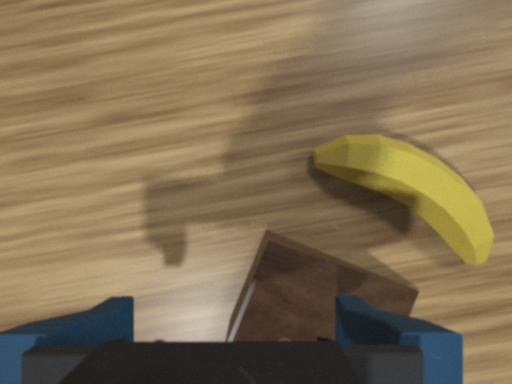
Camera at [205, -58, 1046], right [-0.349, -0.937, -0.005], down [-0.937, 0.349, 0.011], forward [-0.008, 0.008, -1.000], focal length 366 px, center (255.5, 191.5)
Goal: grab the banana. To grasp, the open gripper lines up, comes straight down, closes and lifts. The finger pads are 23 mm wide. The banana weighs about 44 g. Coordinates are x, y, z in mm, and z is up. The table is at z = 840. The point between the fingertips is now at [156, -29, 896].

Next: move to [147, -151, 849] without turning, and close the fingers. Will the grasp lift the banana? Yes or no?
Yes

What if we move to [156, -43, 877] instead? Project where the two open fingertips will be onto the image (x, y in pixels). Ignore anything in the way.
[175, 298] and [354, 297]

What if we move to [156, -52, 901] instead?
[181, 309] and [389, 308]

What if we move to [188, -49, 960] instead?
[71, 271] and [422, 269]
